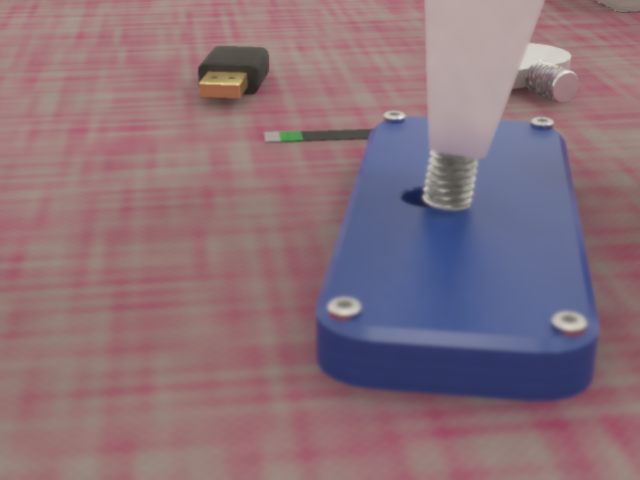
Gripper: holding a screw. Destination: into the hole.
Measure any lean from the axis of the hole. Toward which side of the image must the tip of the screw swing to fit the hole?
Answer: Right
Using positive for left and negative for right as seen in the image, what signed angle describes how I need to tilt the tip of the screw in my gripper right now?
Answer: -6°
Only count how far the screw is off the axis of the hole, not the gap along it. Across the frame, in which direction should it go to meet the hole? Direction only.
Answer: left
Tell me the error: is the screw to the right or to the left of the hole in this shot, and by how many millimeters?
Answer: To the right, 4.0 millimeters
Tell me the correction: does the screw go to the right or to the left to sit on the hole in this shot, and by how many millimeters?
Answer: To the left, 4.0 millimeters
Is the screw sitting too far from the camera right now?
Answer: No
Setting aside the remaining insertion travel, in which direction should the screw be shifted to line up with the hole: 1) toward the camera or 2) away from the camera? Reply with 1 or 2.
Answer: 2
